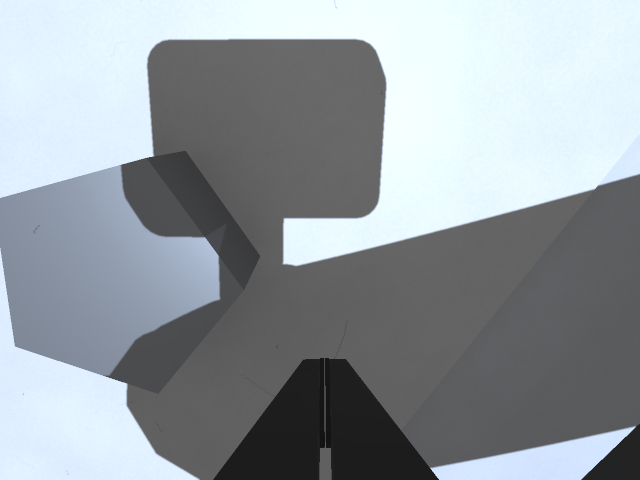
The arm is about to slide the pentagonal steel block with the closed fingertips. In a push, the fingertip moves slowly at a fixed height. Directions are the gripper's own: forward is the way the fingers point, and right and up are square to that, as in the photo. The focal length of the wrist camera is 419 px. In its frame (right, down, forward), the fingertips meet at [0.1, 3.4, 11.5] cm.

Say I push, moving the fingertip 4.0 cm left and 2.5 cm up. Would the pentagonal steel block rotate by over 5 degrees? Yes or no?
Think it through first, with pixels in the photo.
The push goes from [324, 365] to [170, 282].
In the photo, it goes mostly left.
The center of mass is at [136, 264].
The push's line passes through the center of mass.
Pushing left, through the center of mass, slides it with almost no turn.
Answer: No

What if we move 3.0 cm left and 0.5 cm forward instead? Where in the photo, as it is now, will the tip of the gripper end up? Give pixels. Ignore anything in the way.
[217, 357]
